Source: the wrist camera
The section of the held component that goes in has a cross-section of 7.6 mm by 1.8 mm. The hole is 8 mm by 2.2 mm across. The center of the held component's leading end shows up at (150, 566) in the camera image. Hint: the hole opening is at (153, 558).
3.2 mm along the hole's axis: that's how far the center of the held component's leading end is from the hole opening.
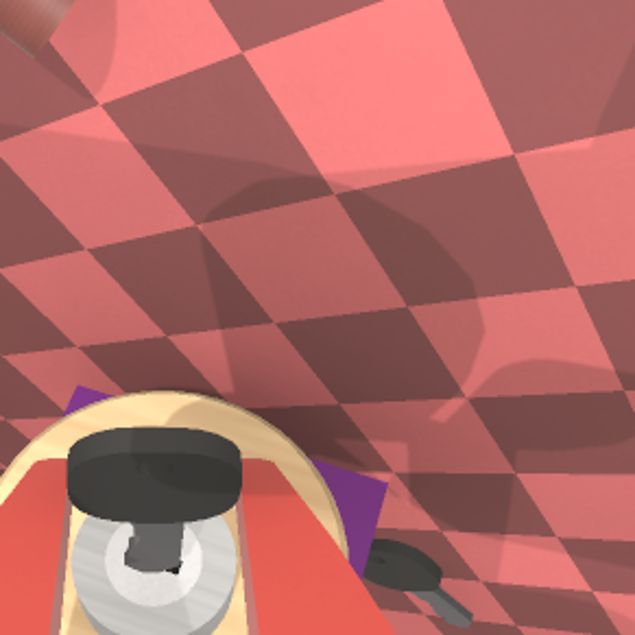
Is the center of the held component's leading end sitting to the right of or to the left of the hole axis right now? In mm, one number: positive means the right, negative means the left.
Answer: -0.5
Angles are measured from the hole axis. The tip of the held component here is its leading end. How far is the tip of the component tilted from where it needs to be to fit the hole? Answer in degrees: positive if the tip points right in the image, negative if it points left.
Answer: -3°
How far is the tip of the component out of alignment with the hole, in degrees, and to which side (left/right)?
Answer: 3 degrees, left
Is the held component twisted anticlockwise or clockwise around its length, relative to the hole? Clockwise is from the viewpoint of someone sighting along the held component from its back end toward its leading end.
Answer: anticlockwise
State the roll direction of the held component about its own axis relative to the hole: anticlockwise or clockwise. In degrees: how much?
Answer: anticlockwise, 21°
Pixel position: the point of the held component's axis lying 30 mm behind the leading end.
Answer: (154, 472)
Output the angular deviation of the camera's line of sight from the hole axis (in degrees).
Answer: 19°
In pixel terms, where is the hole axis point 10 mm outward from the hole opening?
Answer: (150, 532)
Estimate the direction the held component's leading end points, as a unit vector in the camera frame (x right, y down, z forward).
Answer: [-0.02, 0.48, 0.87]
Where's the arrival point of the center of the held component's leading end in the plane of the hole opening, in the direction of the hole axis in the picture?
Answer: (151, 573)
